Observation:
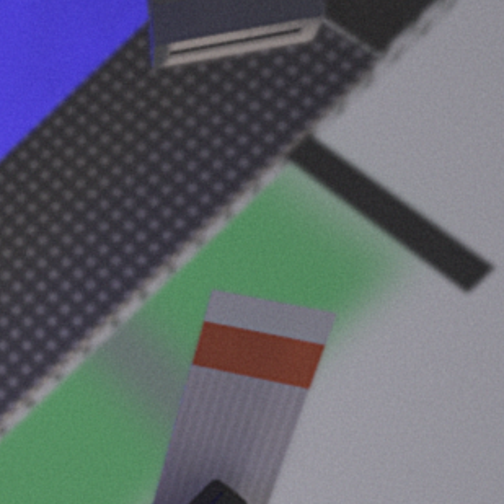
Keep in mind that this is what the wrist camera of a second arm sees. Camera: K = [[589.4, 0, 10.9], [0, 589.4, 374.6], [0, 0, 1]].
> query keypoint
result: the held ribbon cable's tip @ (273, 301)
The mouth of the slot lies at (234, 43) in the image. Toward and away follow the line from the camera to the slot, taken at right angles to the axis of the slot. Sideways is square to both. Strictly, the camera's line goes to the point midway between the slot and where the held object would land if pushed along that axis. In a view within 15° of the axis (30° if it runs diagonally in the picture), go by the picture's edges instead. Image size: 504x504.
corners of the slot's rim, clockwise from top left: (170, 52), (302, 28), (299, 34), (169, 57)
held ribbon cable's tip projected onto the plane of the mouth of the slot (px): (248, 40)
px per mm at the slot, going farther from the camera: 4.0
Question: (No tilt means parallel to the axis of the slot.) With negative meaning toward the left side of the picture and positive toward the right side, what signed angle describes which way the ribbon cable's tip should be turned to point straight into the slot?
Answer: -21.3°
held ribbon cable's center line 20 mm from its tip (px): (227, 445)
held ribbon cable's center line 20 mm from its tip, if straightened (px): (289, 463)
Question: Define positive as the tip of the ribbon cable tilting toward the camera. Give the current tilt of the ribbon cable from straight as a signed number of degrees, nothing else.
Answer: 14.7
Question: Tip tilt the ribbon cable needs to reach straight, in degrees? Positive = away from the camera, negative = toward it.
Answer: +14.7°
